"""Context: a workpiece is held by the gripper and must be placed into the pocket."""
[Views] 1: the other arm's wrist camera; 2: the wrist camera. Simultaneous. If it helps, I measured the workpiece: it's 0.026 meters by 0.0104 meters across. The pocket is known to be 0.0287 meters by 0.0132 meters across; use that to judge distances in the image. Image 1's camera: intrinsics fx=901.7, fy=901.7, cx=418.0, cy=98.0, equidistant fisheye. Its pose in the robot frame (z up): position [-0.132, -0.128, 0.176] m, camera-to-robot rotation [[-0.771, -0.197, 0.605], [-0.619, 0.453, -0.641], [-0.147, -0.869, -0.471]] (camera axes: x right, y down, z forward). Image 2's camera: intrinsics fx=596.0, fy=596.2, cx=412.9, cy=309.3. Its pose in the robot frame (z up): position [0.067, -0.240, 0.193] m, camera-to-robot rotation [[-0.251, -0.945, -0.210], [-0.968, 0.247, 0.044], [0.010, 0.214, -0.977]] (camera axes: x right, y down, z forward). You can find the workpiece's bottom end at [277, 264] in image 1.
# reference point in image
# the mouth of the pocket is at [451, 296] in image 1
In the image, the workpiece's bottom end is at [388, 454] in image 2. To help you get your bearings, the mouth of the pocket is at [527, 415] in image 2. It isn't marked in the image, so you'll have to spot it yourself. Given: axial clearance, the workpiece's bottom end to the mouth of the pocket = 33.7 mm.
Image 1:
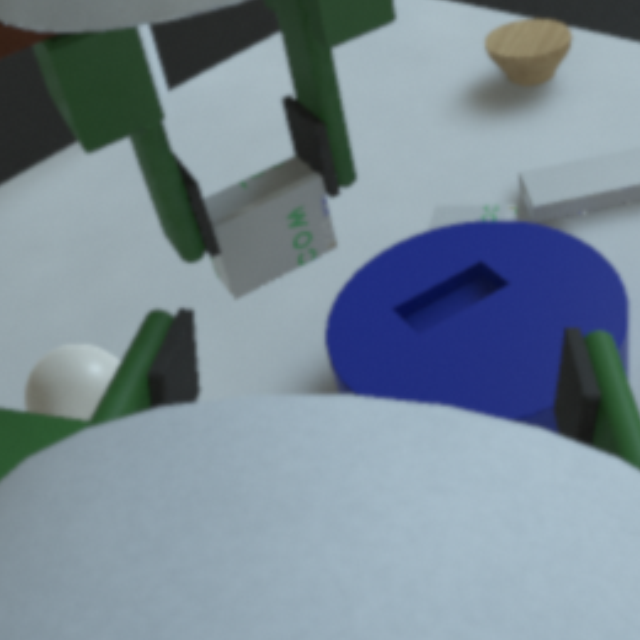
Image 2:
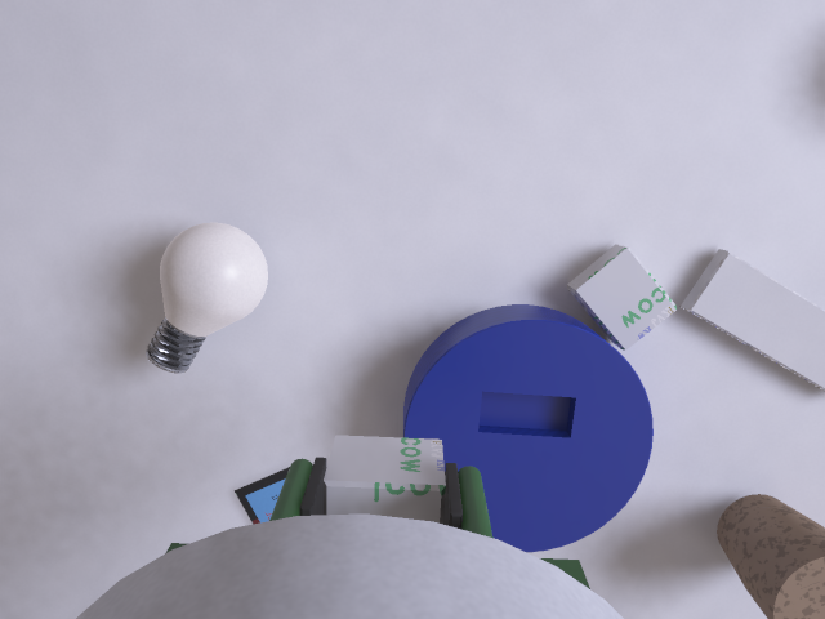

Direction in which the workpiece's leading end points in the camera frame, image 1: [0.12, 0.84, 0.53]
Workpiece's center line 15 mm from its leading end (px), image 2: [385, 488]

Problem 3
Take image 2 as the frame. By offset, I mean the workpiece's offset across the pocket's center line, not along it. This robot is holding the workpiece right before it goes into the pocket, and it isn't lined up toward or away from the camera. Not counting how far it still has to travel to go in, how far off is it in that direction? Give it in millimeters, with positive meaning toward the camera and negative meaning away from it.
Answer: +13 mm

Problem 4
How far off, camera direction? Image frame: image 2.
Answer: 13 mm too close to the camera.
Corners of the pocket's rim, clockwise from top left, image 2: [482, 391], [576, 397], [570, 438], [478, 432]

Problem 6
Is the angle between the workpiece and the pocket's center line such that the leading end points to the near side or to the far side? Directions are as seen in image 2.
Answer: Near side
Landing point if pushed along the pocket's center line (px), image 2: [391, 404]
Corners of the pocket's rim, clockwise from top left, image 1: [391, 308], [481, 260], [510, 283], [418, 335]

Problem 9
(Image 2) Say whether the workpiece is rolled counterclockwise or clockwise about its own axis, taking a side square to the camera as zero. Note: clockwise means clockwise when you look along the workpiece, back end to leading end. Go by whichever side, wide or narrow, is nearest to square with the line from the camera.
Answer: Counterclockwise

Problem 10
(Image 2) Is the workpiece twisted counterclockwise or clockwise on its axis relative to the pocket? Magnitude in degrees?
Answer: Counterclockwise, 1.6°
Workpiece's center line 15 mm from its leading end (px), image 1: [262, 212]
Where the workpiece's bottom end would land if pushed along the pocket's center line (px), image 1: [310, 369]

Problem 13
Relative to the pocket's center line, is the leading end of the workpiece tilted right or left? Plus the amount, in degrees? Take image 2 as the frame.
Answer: Right, 1.6°
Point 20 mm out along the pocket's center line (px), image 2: [541, 443]
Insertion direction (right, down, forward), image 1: [0.15, 0.87, 0.47]
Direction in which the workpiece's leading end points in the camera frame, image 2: [0.00, -0.28, 0.96]
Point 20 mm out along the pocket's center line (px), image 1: [440, 235]
